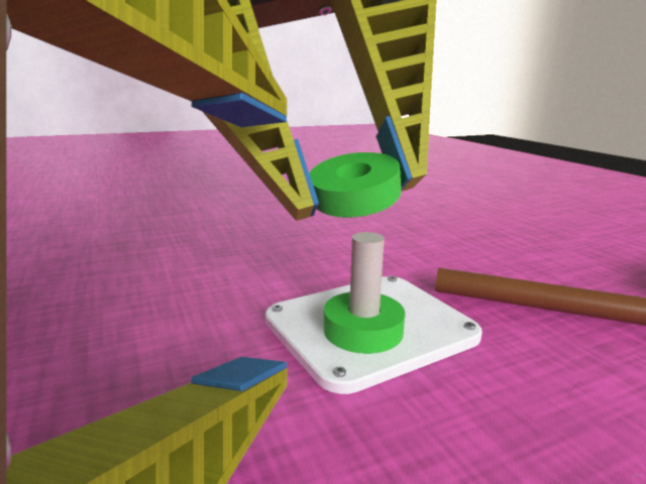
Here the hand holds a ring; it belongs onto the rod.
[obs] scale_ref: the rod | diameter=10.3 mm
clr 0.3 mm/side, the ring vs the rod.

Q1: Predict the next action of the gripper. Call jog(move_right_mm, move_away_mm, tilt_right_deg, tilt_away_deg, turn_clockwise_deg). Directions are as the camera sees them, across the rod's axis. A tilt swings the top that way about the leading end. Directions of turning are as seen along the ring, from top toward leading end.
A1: jog(4.3, 0.0, 8, 13, 0)
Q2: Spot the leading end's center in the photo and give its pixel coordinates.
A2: (356, 195)
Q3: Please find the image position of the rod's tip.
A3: (368, 237)
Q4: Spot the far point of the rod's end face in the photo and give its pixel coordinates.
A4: (368, 232)
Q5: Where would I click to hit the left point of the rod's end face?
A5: (352, 236)
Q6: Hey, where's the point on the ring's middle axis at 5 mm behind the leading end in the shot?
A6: (354, 181)
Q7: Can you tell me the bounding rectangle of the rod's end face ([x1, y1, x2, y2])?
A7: [352, 232, 384, 243]
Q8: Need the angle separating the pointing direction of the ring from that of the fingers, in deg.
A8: 42°
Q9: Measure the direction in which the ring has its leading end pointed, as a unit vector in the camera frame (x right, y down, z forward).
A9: [0.15, 0.83, 0.53]
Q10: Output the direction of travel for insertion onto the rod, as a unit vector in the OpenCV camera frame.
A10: [-0.01, 0.94, 0.35]
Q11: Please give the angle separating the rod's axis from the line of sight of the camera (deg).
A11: 70°
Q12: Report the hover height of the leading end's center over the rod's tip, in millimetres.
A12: 13.7 mm
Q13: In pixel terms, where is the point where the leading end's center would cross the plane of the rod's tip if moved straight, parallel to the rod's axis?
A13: (354, 236)
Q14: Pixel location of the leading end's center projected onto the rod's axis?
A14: (370, 196)
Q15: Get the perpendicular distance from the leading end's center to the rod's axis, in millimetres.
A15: 4.3 mm
